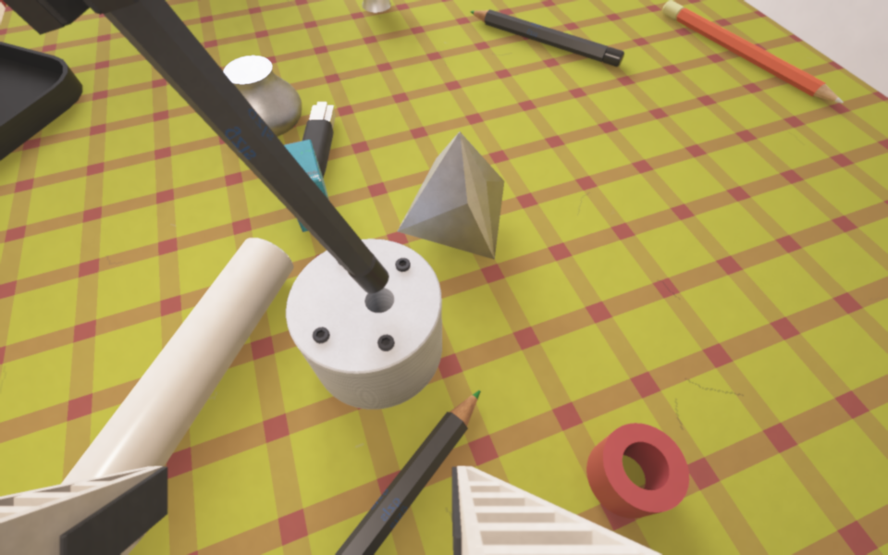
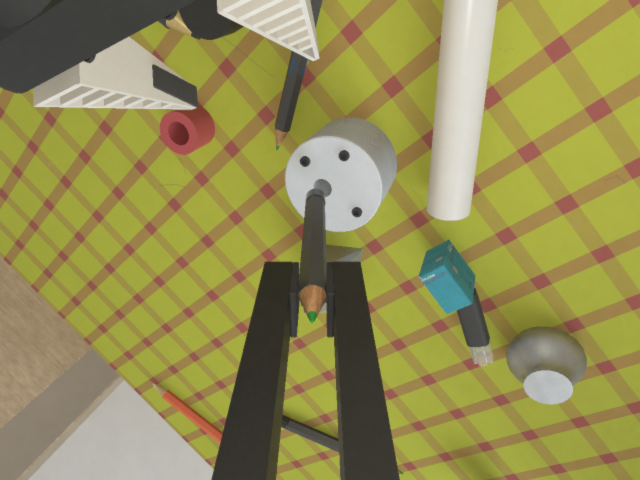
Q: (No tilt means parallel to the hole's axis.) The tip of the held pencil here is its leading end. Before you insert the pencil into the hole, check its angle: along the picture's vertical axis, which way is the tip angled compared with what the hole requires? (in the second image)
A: Down
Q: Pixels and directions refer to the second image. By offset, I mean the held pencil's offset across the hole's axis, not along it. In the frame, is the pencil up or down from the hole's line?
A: It's down from the line in the frame.
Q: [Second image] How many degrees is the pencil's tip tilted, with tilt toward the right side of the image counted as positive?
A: -19°
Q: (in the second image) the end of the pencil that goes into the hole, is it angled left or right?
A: left
